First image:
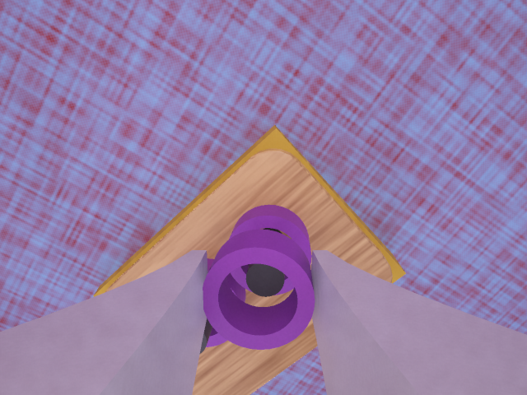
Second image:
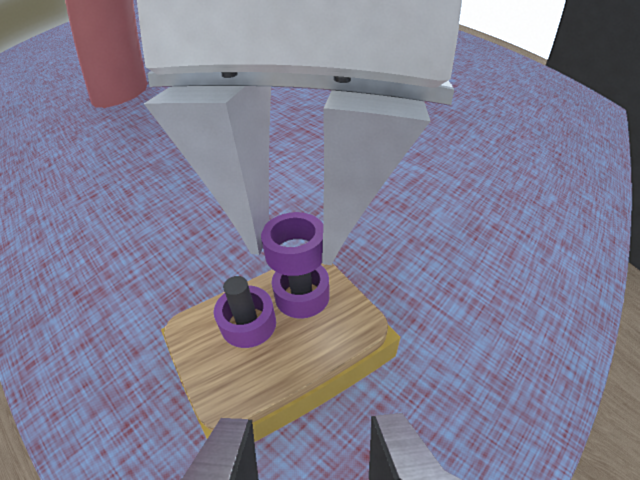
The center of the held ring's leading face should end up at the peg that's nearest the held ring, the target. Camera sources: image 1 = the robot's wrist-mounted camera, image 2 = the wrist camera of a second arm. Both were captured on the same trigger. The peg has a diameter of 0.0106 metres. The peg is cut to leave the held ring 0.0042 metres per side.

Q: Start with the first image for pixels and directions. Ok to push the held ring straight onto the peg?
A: Yes. It's lined up and straight, so guide it straight on.
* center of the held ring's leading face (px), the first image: (261, 275)
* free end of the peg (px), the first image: (265, 279)
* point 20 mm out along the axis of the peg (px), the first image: (259, 321)
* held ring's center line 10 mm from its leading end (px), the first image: (258, 294)
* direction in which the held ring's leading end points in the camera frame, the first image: [0.08, -0.24, 0.97]
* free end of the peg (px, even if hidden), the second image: (297, 256)
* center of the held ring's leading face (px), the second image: (295, 253)
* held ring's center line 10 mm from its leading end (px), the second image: (293, 236)
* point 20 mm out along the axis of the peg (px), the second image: (293, 220)
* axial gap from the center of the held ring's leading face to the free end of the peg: 0.0 cm
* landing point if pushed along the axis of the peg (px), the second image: (295, 254)
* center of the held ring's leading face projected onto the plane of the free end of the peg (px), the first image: (261, 275)
